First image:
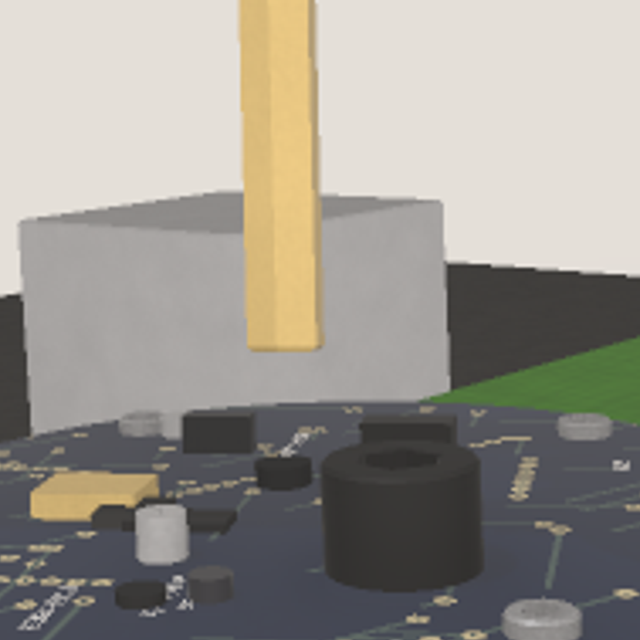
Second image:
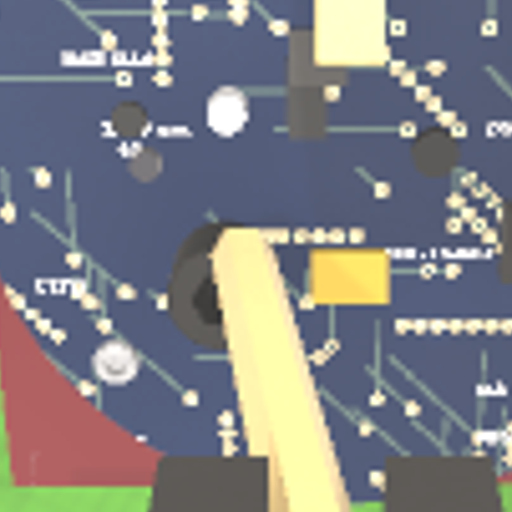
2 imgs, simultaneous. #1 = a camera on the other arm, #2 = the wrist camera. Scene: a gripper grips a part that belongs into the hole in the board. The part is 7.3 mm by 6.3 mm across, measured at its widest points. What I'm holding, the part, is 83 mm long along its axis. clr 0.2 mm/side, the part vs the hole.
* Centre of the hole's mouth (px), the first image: (399, 458)
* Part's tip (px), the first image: (286, 350)
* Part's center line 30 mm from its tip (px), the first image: (277, 17)
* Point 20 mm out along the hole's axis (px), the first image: (389, 230)
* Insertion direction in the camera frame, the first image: [0.05, 0.99, 0.12]
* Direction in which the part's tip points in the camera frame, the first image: [0.02, 1.00, -0.02]
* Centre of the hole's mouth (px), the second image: (221, 301)
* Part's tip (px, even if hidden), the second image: (242, 252)
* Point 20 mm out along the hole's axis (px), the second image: (210, 375)
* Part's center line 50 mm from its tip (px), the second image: (296, 471)
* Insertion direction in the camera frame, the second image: [-0.01, -0.46, 0.89]
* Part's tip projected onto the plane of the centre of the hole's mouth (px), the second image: (246, 224)
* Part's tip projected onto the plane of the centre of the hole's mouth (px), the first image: (290, 447)
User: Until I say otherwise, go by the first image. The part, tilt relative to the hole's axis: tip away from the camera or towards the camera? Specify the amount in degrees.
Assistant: Towards, 8.3°
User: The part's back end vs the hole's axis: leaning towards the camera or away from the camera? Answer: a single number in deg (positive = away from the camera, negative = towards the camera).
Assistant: 8.3
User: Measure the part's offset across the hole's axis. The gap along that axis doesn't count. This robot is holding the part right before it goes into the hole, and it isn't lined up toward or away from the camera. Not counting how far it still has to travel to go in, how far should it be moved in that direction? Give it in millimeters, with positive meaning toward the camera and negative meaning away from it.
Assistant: +5.2 mm
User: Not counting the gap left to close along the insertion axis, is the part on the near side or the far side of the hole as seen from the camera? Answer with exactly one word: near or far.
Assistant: far
